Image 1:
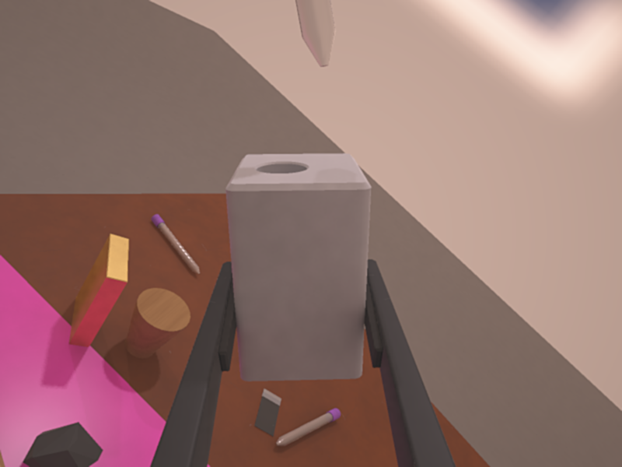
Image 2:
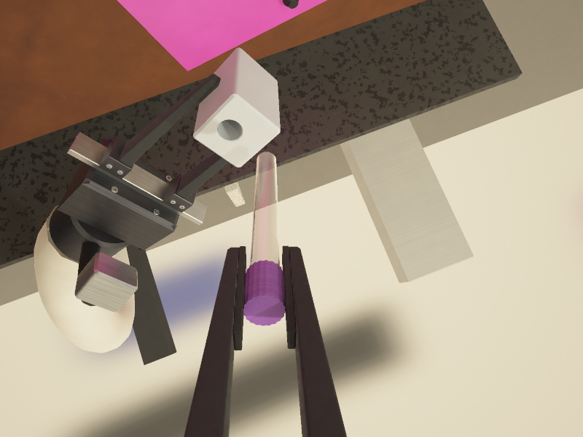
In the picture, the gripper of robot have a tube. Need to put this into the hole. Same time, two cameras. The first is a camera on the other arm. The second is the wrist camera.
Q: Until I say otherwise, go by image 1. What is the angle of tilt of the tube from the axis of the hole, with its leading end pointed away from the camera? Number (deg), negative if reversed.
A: -10

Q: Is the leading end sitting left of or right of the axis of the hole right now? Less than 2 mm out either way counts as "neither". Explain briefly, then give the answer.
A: Leading end at [324, 66], hole at [281, 167]
Gap along the axis ≈ 24.0 mm
Pushed straight in, it lands at [323, 154]
Its miss has a component of 42.0 px right
Scale that way ≈ 3.66 px/mm
Offset = 42.0 / 3.66 = 11.5 mm
Answer: Right

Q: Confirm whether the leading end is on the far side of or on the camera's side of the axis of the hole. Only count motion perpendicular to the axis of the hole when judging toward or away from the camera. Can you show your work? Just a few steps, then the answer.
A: Image 1: leading end at [324, 66], hole at [281, 167]
Image 2: leading end at [266, 153], hole at [229, 130]
Let g be the gap along the axis, d the offset away from image 1's camera, and s the offset to the right in image 1
s ≈ 11.5 mm
In image 1 it looks 26.7 mm out along the axis: 0.98 g + 0.22 d - 0.01 s = 26.7
In image 2 it looks 8.6 mm out along the axis: 0.57 g - 0.67 d + 0.48 s = 8.6
Solving: g = 23.8 mm, d = 15.7 mm
Answer: Far side

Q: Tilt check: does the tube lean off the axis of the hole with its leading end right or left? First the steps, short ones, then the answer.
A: Leading end at [324, 66]
10 mm back along its center line: [317, 26]
If it were straight, that would be at [324, 24]
The difference has a component of 6.9 px left
At about 3.8 px/mm, that's 6.9 / 3.8 = 1.8 mm
Its tail end leans asin(1.8 / 10) = 10° that way, so its leading end points right
Answer: Right

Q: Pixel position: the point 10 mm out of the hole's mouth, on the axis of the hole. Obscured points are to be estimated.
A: [280, 127]

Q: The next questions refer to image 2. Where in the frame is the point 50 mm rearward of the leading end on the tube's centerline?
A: [265, 206]

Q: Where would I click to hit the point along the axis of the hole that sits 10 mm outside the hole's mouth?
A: [228, 142]

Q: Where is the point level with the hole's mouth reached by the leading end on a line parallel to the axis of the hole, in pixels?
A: [266, 125]
